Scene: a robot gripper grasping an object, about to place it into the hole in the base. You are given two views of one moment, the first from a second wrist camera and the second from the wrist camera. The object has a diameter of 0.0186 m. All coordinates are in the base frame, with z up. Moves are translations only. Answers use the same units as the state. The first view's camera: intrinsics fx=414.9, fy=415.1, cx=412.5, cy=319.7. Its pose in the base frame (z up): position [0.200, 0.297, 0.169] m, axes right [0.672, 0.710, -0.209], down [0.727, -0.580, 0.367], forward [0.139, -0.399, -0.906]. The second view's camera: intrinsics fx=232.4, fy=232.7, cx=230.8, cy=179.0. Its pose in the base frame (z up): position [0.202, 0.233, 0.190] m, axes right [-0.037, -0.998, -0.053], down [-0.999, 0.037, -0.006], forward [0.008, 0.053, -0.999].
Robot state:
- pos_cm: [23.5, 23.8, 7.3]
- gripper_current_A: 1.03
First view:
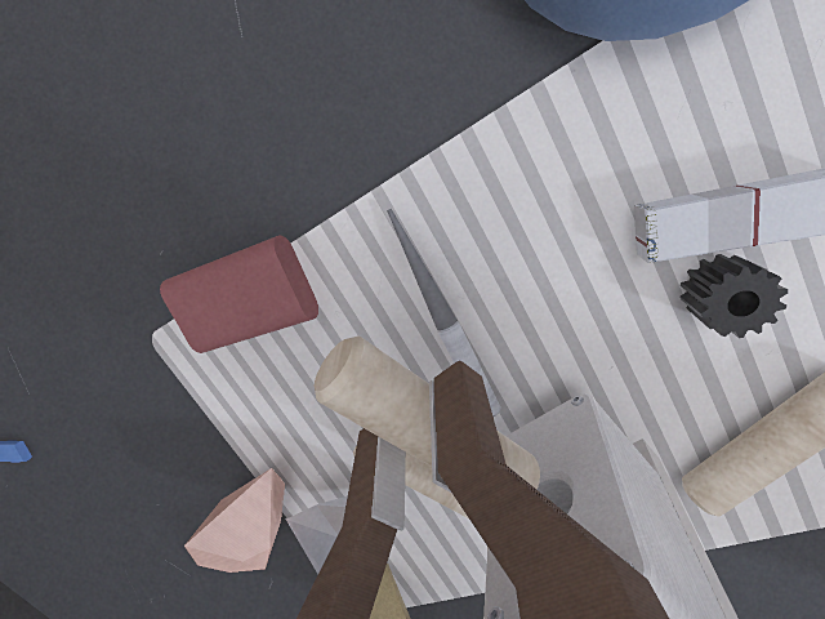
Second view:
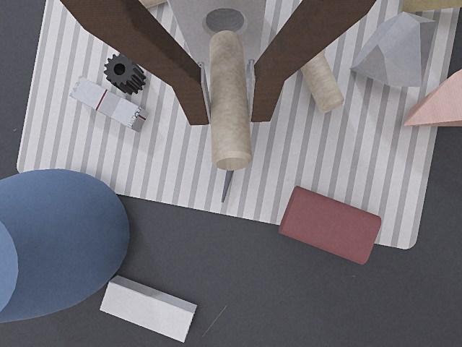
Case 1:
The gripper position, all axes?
[23.5, 23.8, 7.3]
